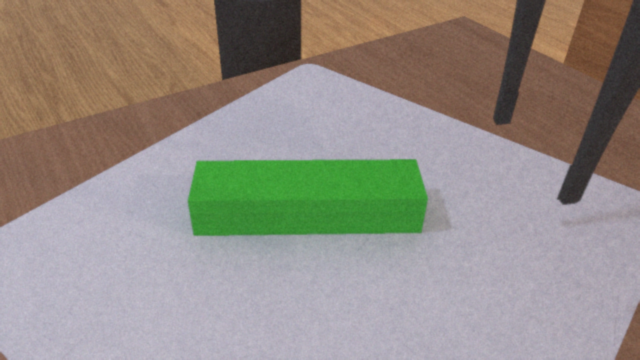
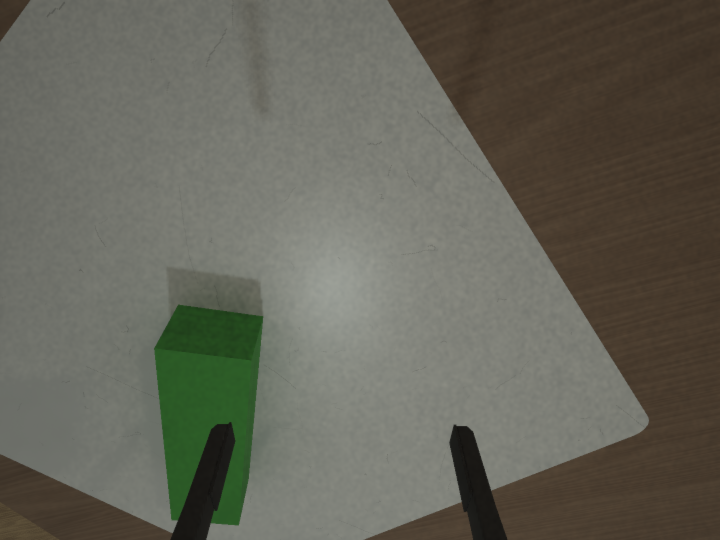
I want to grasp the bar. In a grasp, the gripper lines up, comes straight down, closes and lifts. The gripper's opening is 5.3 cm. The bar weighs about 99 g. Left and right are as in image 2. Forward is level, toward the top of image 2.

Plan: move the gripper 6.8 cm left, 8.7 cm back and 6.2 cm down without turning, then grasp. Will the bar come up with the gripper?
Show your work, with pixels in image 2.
Open fingertips: (150, 433) and (263, 434)
Their height above the table: 1.2 cm
Way in: clear.
The fingers overlap it by 1.3 cm from their tips.
Width at the pads: 3.5 cm
Once gripped, the pads press on it about 10° from head-on.
Weight: about 99 g
Center of mass: (212, 429), 0.4 cm horizontally from the middle of where it's gripped
The pads can hold that.
Answer: Yes.
